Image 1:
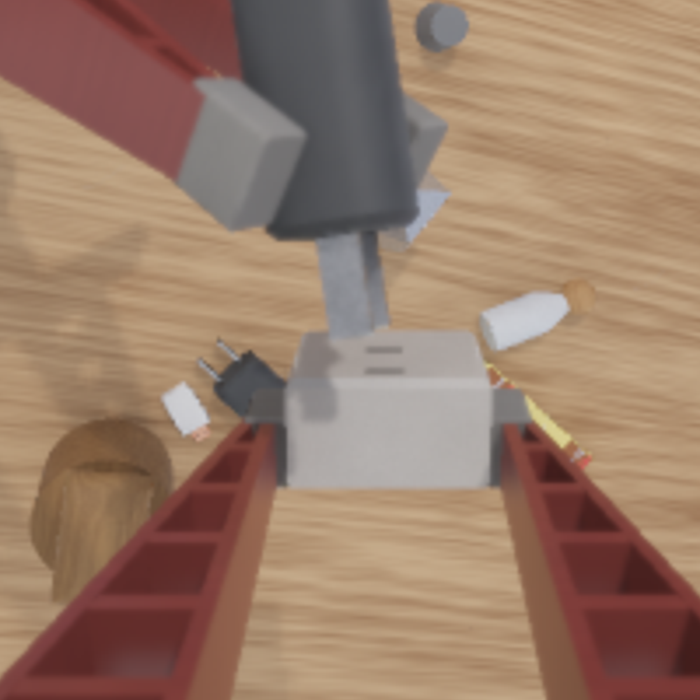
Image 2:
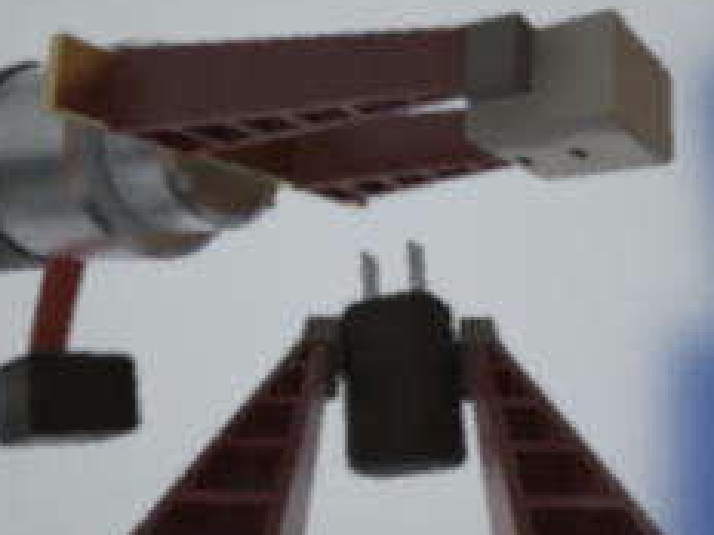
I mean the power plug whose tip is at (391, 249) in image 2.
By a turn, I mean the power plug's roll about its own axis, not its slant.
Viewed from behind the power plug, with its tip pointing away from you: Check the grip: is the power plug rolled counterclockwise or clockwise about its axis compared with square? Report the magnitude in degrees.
25° counterclockwise

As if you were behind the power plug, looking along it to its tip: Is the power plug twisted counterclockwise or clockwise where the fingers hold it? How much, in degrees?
25° counterclockwise

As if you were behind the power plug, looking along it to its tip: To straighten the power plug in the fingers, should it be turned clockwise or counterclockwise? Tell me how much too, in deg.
25° clockwise
